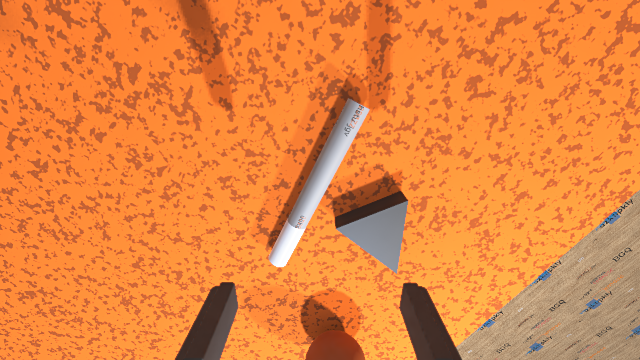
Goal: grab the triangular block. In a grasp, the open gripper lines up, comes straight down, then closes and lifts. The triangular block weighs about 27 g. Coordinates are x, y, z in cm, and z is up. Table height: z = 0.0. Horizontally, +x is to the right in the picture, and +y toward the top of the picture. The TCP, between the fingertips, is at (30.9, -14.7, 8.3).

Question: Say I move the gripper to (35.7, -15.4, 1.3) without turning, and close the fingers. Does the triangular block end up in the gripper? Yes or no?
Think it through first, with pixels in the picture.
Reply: Open fingertips: (328, 229) and (435, 229)
Their height above the table: 1.3 cm
Way in: clear.
The fingers overlap it by 0.4 cm from their tips.
Width at the pads: 5.1 cm
Once gripped, the pads press on it head-on.
Weight: about 27 g
Center of mass: (377, 229), 0.8 cm horizontally from the middle of where it's gripped
The pads can hold that.
Answer: Yes
